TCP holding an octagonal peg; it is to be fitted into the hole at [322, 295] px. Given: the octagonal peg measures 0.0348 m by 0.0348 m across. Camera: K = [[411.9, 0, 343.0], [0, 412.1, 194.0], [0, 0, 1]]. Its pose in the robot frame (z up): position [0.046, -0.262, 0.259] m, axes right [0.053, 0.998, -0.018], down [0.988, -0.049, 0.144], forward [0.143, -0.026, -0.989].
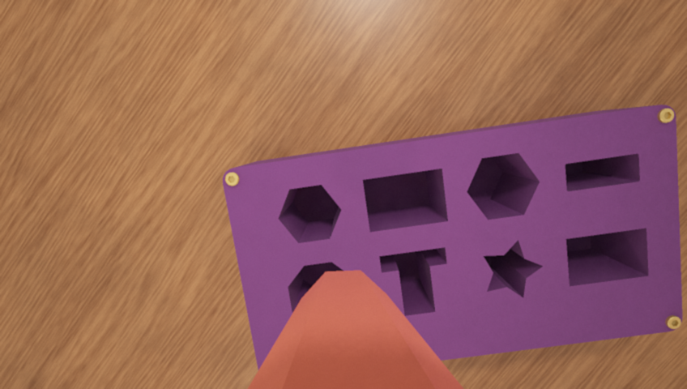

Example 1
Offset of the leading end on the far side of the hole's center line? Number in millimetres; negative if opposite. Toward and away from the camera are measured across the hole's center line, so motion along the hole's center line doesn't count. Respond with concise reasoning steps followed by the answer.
Leading end at [345, 314], hole at [322, 295]
Gap along the axis ≈ 46.9 mm
Pushed straight in, it lands at [346, 275]
Its miss has a component of 22.8 px nearer to the camera
Scale that way ≈ 1.83 px/mm
Offset = 22.8 / 1.83 = 12.5 mm
Final answer: -12.5

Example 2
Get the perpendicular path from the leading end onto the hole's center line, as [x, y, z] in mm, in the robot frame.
[10.5, -12.8, 0.0]

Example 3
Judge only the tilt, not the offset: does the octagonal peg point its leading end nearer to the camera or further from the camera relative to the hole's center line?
further

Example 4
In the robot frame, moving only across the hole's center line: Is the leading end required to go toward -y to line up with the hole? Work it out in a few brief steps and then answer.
Move to the right ≈ -11.0 mm, along [0.16, 0.99, 0.00]
Move further from the camera ≈ 12.5 mm, along [0.99, -0.16, 0.00]
y: -11.0 × 0.99 + 12.5 × -0.16 = -12.9 mm
Final answer: yes

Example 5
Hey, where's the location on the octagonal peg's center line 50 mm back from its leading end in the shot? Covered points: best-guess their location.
[347, 347]

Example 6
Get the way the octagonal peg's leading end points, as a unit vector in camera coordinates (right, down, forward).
[-0.01, 0.10, 0.99]

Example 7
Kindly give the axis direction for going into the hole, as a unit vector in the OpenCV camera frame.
[0.02, -0.14, 0.99]

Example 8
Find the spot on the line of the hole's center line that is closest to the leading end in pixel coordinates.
[315, 339]
